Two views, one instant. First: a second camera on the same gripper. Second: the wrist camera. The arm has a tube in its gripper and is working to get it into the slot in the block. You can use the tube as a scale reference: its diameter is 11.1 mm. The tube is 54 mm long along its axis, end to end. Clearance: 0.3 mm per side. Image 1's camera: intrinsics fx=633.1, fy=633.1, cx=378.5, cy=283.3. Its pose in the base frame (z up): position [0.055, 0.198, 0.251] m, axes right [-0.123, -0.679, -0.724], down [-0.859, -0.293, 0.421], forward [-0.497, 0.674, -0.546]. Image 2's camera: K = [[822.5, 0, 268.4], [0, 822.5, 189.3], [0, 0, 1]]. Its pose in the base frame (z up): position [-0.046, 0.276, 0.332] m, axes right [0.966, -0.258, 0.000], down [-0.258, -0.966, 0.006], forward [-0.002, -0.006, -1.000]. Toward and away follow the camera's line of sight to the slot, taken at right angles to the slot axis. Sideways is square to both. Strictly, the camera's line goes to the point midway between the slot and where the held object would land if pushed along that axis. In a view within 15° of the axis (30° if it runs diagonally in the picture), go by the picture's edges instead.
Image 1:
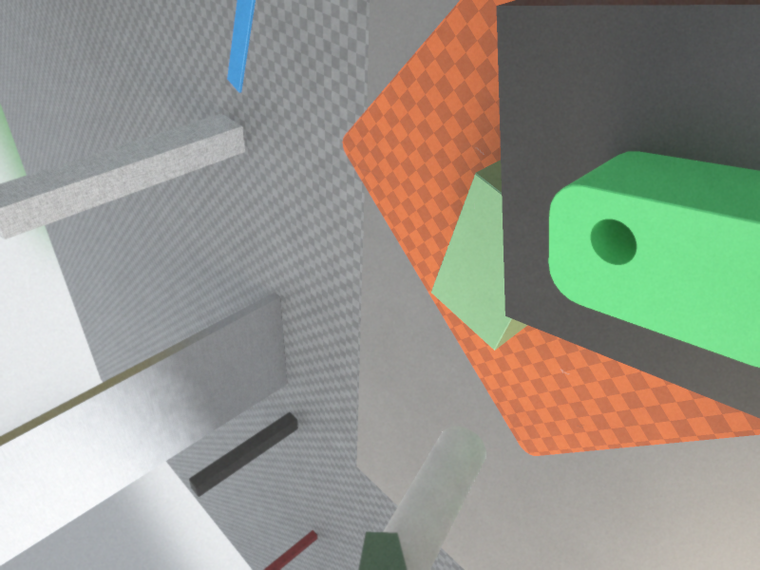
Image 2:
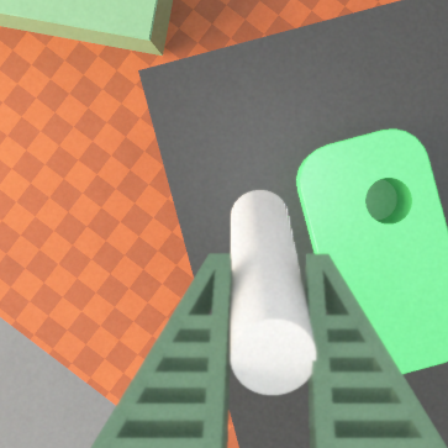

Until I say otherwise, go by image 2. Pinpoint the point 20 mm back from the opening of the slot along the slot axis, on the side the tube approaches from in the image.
(401, 202)
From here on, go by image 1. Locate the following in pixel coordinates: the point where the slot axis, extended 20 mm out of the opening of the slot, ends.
(565, 277)
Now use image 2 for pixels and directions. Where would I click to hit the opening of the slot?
(388, 200)
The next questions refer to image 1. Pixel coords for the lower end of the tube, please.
(464, 443)
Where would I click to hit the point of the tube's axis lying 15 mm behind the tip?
(437, 493)
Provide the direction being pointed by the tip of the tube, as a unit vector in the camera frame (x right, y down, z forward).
[0.48, -0.52, 0.71]
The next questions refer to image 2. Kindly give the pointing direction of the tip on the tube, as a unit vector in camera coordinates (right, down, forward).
[-0.04, -0.31, 0.95]
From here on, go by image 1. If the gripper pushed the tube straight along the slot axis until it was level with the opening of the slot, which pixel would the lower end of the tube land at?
(583, 341)
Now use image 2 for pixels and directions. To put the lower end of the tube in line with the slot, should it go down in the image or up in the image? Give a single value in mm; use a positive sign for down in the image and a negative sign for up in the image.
-2
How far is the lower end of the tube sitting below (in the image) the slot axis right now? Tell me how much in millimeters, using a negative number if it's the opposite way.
2
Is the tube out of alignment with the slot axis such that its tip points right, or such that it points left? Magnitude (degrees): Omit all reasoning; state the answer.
3° left
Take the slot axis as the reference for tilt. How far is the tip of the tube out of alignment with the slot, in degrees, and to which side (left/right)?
3 degrees, left
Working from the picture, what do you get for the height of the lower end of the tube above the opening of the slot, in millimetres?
49
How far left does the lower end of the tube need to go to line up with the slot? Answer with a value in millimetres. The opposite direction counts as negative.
-32
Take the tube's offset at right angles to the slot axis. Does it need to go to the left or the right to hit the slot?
right
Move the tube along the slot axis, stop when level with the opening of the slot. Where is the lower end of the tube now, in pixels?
(261, 208)
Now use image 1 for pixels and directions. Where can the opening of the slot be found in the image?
(613, 242)
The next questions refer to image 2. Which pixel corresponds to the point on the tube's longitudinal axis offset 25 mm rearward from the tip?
(264, 267)
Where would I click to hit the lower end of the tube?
(259, 215)
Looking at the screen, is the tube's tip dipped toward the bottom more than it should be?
No
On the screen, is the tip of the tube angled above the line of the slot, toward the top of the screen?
Yes
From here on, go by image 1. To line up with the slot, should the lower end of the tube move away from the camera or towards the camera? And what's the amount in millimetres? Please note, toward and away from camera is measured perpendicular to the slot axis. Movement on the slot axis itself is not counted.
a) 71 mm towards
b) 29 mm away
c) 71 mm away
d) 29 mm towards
d
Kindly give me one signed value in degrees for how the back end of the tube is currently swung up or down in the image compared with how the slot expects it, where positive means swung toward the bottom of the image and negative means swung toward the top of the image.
+15°
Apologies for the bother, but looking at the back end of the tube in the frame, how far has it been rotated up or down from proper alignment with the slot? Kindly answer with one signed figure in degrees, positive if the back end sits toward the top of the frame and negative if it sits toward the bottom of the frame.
-15°
